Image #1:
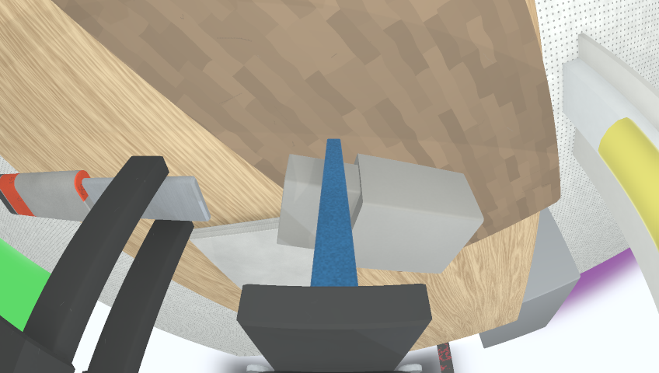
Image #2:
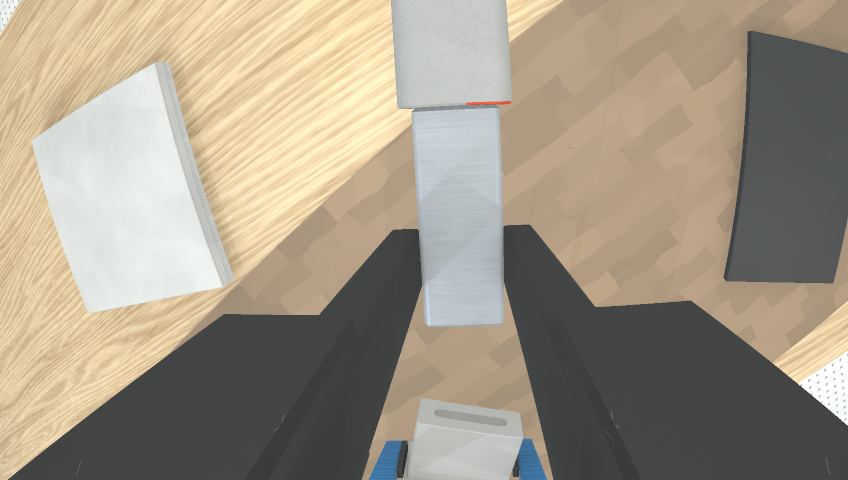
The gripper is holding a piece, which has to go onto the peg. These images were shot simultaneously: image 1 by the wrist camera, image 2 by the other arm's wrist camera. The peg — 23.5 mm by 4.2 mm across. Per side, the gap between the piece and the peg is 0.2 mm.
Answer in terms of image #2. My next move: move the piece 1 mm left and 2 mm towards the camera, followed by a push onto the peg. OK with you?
Not yet. That move goes the wrong way. Swing the piece's back end 12° right, pivoting on its leading end. Move the piece 1 mm left and 2 mm away from the camera. Then push it straight on.
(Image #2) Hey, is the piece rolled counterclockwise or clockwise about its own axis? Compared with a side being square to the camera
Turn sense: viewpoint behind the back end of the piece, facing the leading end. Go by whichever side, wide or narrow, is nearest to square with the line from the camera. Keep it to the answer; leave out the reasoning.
clockwise
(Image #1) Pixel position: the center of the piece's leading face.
[282, 201]
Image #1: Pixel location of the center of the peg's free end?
[202, 200]
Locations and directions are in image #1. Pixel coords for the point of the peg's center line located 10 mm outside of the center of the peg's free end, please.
[226, 200]
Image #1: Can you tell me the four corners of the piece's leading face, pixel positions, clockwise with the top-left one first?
[289, 152], [280, 217], [276, 245], [284, 180]
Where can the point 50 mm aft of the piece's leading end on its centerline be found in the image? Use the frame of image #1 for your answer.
[410, 219]
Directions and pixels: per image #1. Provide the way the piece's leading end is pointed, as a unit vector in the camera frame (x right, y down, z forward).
[-0.98, -0.15, -0.13]
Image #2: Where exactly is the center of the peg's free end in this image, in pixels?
[464, 324]
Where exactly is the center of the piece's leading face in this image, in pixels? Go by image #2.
[471, 417]
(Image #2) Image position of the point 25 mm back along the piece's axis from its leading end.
[456, 472]
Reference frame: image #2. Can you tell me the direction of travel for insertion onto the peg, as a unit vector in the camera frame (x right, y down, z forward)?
[-0.06, -0.97, -0.25]
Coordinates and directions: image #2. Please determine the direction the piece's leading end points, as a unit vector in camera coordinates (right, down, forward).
[0.15, -0.95, -0.26]
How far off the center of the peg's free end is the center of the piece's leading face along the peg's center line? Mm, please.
33 mm
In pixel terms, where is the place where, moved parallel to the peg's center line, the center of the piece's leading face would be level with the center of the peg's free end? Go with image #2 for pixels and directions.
[469, 327]
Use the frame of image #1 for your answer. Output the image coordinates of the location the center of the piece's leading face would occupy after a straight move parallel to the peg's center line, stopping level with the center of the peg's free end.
[200, 201]
